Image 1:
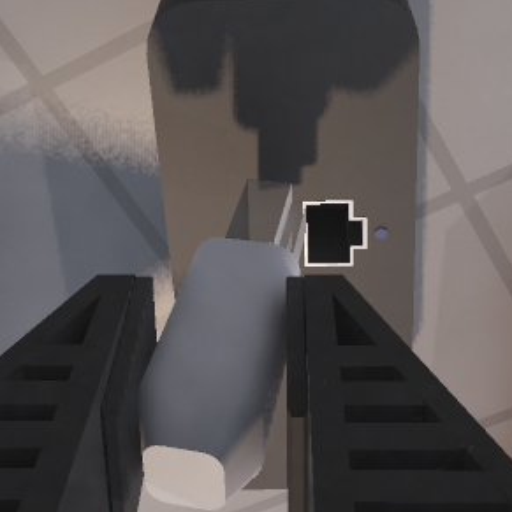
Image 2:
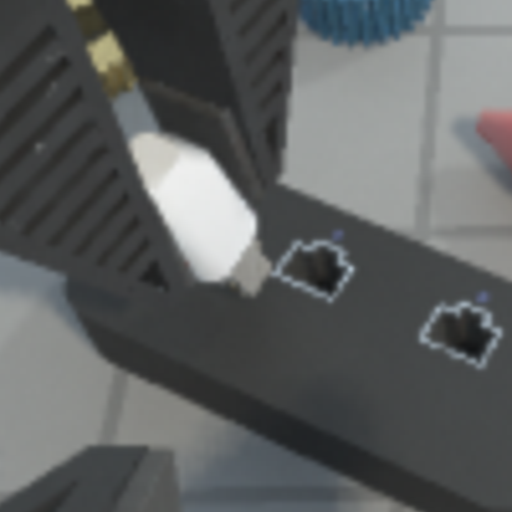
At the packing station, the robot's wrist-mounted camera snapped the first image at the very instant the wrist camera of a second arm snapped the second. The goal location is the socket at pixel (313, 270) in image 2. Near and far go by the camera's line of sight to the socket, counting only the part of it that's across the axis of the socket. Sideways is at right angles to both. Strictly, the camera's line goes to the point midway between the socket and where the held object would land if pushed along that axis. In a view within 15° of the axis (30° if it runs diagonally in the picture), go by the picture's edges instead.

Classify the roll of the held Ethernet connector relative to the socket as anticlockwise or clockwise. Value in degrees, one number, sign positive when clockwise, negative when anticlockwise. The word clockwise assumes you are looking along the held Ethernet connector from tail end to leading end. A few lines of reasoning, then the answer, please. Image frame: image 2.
Across its leading end, its midline runs from (222, 290) to (249, 249)
Matched to the socket, that would run from (223, 291) to (249, 249)
So it's rolled about 2° clockwise
Answer: 2
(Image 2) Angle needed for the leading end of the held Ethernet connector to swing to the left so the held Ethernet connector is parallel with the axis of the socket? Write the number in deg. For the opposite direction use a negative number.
8
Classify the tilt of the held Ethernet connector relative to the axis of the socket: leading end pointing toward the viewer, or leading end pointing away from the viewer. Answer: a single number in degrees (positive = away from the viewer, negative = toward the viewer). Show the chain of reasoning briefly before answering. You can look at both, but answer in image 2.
Leading end at (236, 269)
30 mm back along its center line: (181, 204)
If it were straight, that would be at (199, 175)
The difference has a component of 18.5 px toward the viewer
At about 4.84 px/mm, that's 18.5 / 4.84 = 3.8 mm
Its tail end leans asin(3.8 / 30) = 7° that way, so its leading end points away from the viewer
Answer: 7
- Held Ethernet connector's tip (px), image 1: (270, 212)
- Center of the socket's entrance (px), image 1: (328, 233)
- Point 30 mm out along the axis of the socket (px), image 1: (339, 377)
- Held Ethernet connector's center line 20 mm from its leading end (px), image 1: (240, 304)
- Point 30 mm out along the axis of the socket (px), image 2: (285, 180)
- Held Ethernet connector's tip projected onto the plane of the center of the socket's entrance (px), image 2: (243, 289)
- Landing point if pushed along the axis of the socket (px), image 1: (271, 186)
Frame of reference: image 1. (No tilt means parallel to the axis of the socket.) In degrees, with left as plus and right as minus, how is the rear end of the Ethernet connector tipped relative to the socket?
+11°
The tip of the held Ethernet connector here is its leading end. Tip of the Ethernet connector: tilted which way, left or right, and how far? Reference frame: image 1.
11° to the right
